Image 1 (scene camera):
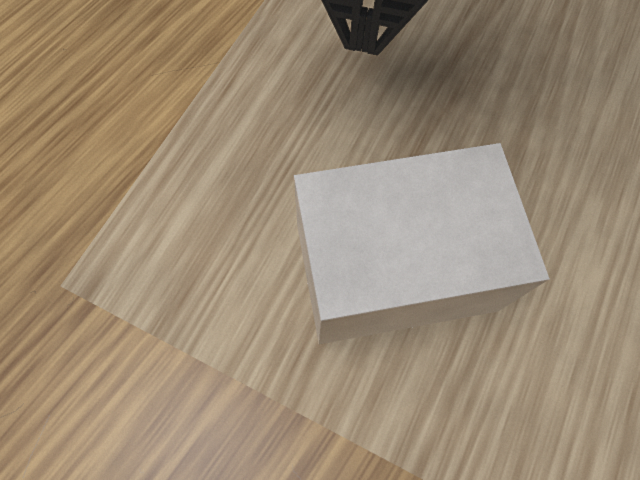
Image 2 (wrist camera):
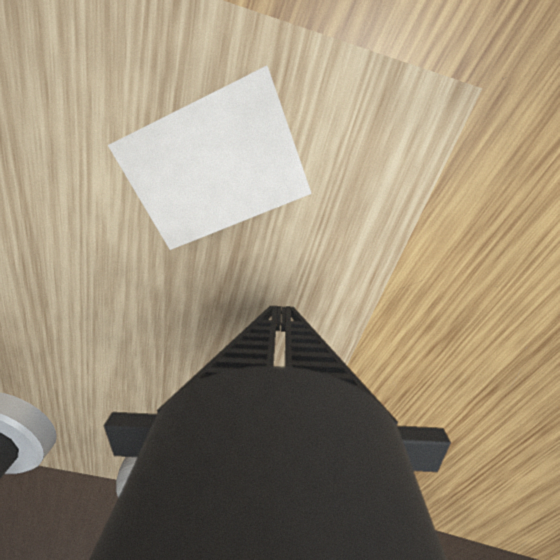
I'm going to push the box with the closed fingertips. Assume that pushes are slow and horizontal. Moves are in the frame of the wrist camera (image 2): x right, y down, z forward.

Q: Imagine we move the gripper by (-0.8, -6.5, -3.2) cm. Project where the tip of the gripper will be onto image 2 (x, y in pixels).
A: (265, 176)

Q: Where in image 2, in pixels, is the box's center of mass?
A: (222, 165)

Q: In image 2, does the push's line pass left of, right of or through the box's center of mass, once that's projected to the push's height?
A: Right of it

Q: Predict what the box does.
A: It slides, and turns counterclockwise by about 20° (seen from above).

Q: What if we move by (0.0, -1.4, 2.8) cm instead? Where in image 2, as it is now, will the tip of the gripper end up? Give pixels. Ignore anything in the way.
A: (281, 284)

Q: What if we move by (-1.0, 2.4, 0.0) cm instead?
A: (264, 351)
